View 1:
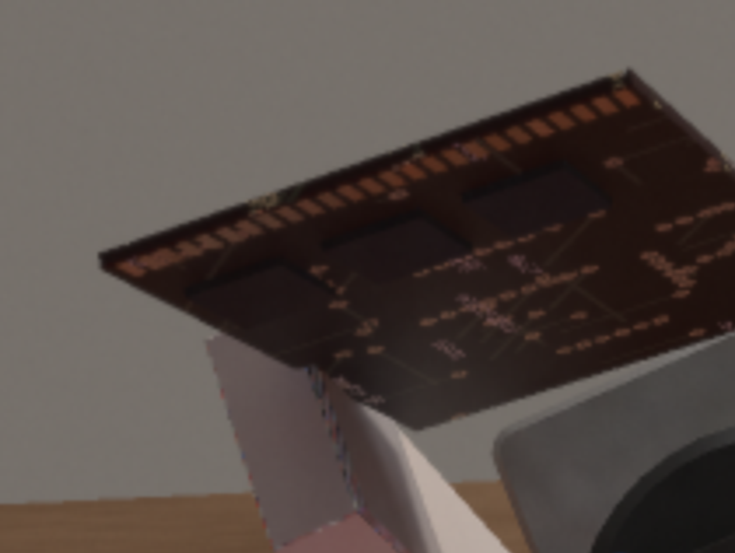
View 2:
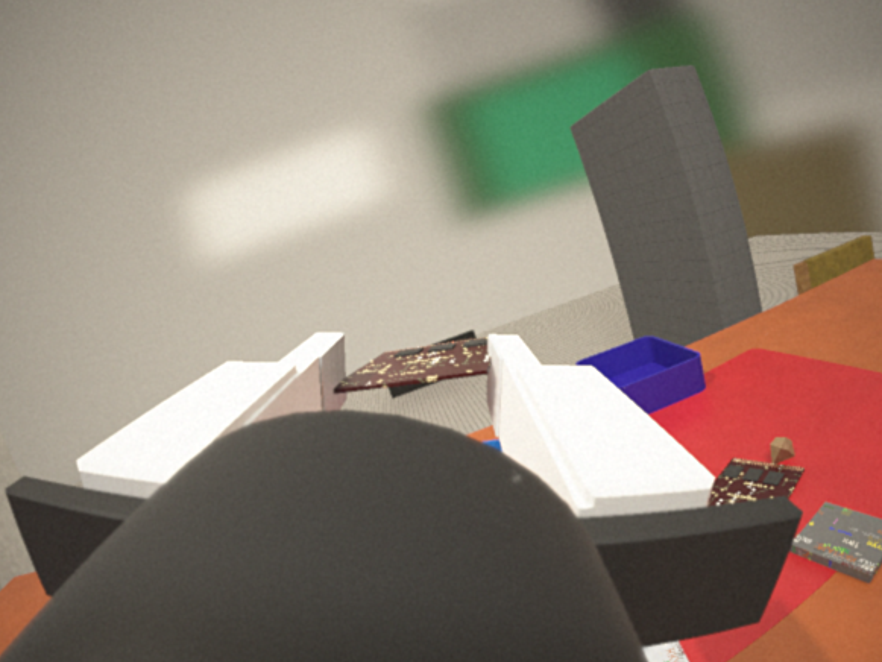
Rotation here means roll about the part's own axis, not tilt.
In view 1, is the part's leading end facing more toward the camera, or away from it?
toward
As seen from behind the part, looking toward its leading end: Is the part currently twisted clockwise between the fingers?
no
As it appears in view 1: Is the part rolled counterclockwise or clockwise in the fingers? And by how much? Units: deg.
clockwise, 10.4°
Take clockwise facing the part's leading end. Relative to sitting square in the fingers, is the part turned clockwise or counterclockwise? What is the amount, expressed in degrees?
clockwise, 10.4°
